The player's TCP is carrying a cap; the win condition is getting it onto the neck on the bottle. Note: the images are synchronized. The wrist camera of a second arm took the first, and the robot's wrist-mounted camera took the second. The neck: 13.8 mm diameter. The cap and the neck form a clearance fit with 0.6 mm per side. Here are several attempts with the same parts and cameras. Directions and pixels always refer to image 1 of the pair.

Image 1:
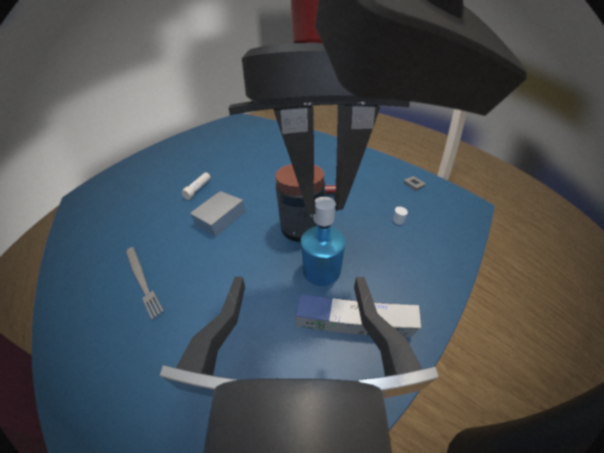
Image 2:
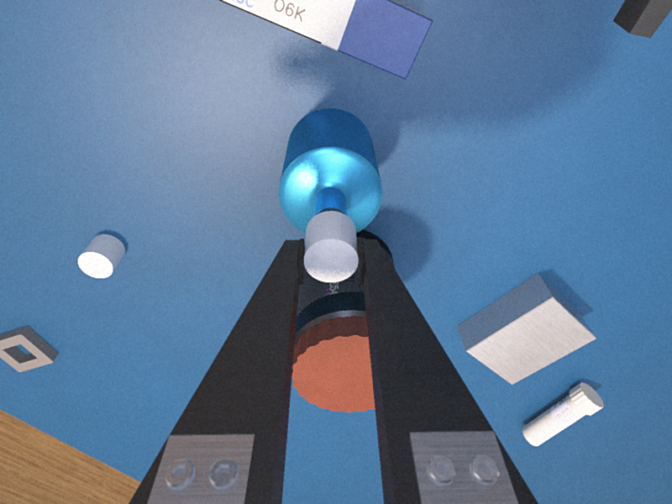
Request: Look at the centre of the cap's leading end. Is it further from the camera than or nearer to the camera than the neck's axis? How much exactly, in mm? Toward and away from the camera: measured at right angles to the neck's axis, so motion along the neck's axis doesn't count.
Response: 0.0 mm
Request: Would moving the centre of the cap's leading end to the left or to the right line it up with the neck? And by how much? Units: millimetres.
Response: 0.0 mm
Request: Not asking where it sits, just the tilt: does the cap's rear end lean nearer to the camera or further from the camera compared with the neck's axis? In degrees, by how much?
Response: 0.0 degrees
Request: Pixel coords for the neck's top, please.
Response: (323,224)
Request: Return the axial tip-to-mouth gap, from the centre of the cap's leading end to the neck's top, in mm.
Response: 7.1 mm

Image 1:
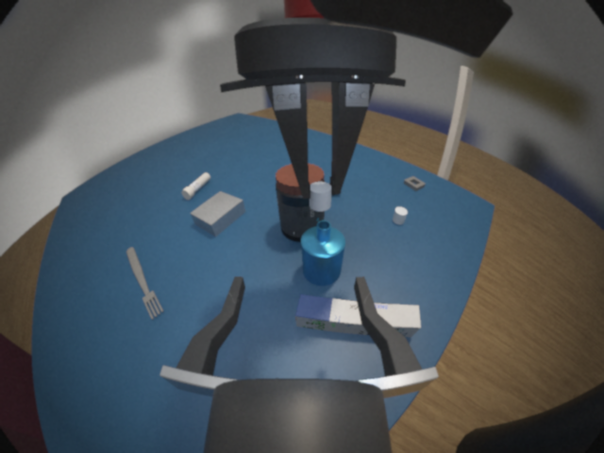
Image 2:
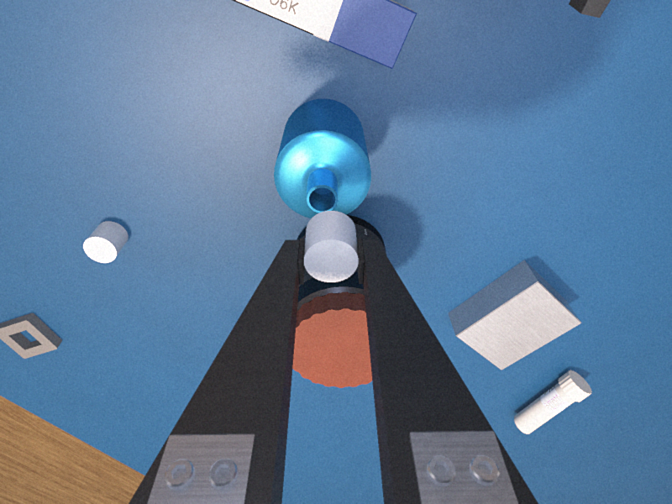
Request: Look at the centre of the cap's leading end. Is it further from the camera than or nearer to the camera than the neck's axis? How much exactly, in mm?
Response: Further, 0.6 mm
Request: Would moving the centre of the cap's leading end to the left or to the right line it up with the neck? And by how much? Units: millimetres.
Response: Right, 3.9 mm
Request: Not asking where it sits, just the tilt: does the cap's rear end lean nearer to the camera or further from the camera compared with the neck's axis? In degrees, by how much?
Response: Further, 2.2 degrees
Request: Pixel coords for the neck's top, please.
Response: (323,224)
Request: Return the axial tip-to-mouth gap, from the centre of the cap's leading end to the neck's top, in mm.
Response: 23.0 mm
